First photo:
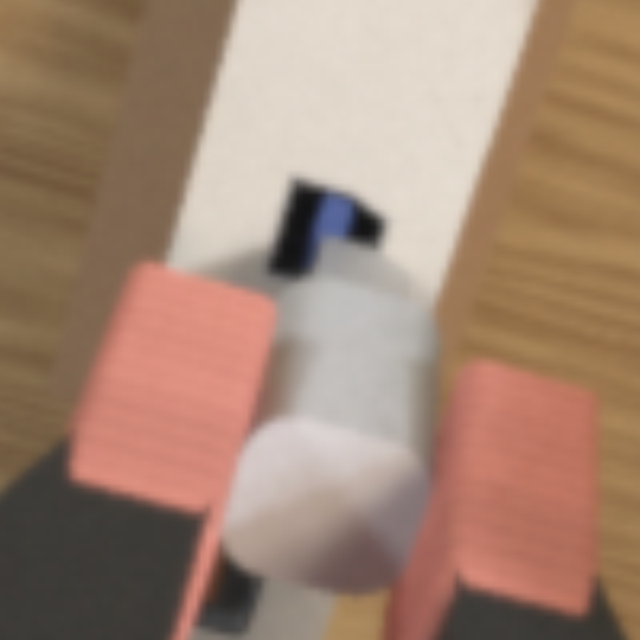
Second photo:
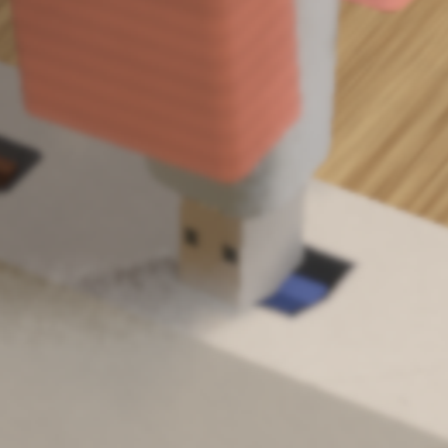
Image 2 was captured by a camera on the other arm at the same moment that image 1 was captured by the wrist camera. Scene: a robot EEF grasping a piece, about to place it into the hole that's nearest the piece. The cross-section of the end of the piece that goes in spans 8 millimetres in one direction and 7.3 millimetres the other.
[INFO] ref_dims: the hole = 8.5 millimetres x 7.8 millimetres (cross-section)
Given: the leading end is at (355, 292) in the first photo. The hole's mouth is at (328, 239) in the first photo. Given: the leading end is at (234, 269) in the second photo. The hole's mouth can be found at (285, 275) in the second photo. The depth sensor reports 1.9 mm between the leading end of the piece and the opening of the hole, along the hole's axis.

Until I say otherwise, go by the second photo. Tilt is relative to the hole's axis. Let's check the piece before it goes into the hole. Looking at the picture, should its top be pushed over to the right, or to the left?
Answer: Left
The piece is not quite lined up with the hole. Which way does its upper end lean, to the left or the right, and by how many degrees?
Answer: To the right, 3°
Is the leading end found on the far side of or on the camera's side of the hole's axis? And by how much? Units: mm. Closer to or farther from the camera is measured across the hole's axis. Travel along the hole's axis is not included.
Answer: Camera's side, 1.1 mm
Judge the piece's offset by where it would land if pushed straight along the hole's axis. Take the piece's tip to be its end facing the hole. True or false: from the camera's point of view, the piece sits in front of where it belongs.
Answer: True
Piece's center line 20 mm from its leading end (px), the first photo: (340, 407)
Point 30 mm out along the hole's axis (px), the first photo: (285, 437)
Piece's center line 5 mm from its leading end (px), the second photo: (235, 224)
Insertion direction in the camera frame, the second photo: [-0.04, 0.81, 0.59]
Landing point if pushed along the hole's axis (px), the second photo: (234, 287)
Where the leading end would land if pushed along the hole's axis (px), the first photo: (357, 281)
